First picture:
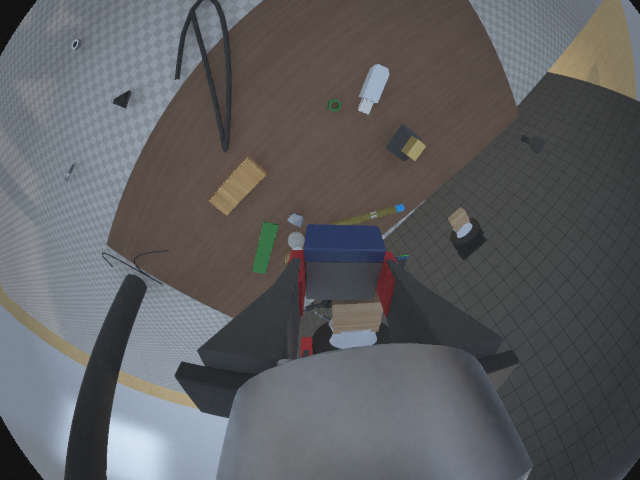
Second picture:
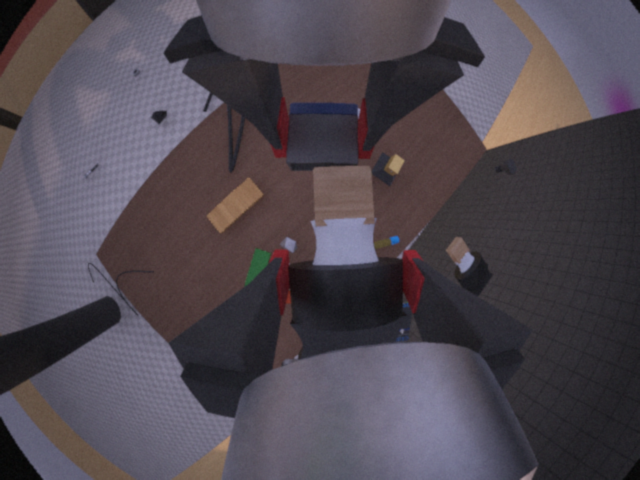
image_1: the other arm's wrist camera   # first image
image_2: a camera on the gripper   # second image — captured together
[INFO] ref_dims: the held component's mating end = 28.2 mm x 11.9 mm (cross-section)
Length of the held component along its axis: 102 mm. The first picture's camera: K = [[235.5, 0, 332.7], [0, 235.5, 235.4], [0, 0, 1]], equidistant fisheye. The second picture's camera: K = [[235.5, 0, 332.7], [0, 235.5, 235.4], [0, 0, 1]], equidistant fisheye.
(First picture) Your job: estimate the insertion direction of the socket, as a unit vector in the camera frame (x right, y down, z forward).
[0.05, -0.81, -0.58]

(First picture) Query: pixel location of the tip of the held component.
[357, 295]

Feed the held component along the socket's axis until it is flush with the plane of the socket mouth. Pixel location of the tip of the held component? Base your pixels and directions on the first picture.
[358, 293]

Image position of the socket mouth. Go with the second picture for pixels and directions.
[322, 167]

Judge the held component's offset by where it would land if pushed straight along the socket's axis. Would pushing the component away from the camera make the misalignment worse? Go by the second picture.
No

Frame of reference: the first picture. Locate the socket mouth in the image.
[339, 286]

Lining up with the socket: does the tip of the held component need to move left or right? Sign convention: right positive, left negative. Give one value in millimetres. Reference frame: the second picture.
-9.9

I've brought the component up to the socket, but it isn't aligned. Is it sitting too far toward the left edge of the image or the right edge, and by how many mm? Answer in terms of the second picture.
The right edge, 9.9 mm

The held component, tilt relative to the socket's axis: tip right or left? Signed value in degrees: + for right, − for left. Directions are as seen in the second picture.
-4

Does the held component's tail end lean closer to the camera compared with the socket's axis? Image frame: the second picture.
Yes

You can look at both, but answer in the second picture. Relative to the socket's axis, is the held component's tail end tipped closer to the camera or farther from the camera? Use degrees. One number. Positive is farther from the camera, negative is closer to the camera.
-2

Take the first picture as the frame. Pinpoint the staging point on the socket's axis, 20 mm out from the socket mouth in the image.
[337, 307]

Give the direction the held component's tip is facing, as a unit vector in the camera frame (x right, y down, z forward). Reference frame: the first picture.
[-0.01, -0.83, -0.55]

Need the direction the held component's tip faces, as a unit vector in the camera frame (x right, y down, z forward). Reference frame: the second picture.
[-0.05, -1.00, -0.02]

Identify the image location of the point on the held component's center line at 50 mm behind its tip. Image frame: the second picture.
[346, 268]

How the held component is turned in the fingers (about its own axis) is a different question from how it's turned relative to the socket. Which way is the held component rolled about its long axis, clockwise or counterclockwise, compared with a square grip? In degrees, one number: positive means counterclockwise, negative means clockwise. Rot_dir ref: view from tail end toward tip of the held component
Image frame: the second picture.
0

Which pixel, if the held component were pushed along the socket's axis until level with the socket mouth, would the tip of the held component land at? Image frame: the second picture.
[341, 165]

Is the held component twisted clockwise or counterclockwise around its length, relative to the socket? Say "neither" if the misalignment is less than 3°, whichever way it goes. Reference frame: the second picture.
neither

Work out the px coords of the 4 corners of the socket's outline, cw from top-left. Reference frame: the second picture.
[290, 163], [354, 164], [350, 171], [294, 170]

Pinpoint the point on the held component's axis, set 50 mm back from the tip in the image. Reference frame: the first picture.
[353, 342]

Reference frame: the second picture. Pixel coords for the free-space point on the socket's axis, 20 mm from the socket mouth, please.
[321, 204]

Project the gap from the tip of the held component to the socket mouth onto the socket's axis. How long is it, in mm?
2.0 mm

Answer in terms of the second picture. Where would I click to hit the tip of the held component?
[341, 169]

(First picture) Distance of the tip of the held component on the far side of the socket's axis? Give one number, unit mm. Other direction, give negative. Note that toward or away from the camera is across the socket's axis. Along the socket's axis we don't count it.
-3.3

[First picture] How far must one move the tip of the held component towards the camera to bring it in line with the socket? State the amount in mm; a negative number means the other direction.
-3.3
